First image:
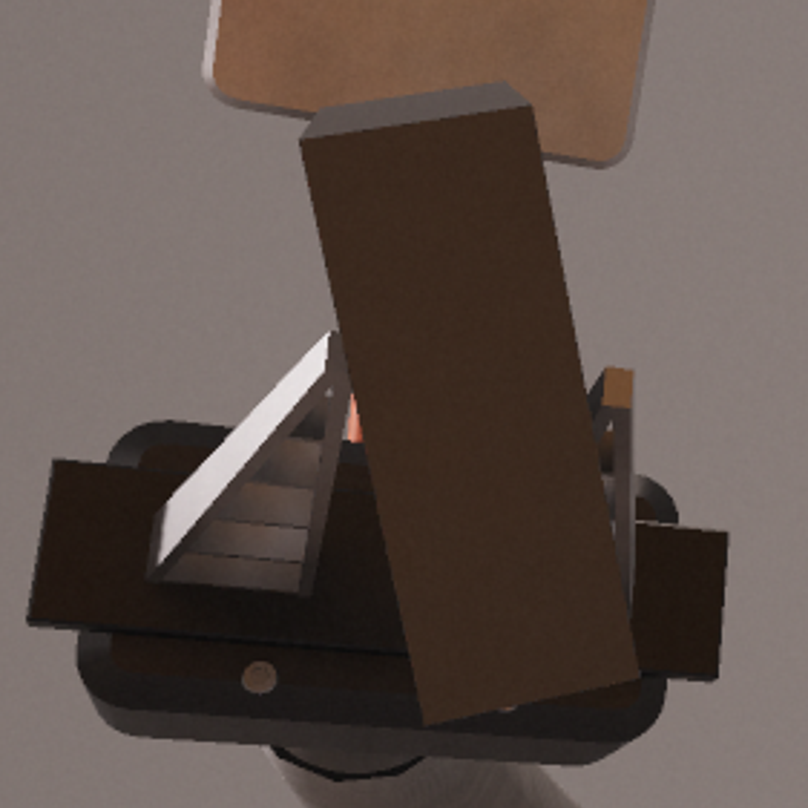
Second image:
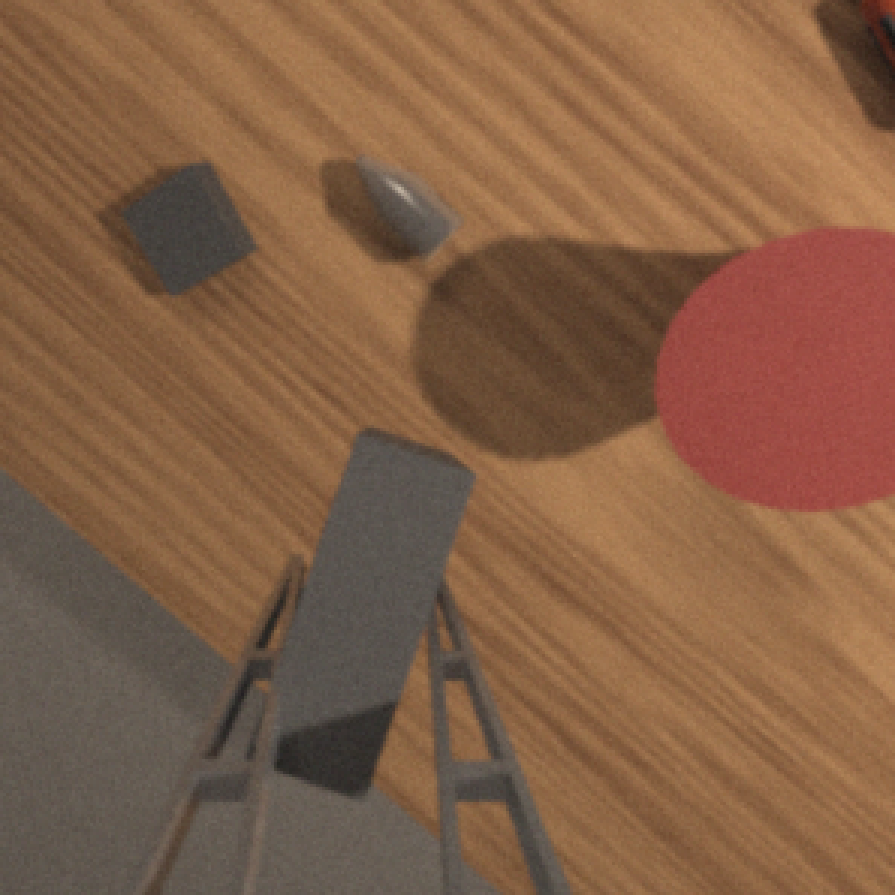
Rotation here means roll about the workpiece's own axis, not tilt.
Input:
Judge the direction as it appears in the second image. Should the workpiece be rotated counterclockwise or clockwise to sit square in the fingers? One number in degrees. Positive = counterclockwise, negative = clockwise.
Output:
18.6
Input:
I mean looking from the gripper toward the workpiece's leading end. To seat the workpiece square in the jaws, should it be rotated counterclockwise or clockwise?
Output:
counterclockwise
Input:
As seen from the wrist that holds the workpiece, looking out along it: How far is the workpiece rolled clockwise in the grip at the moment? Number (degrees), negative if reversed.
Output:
18.6
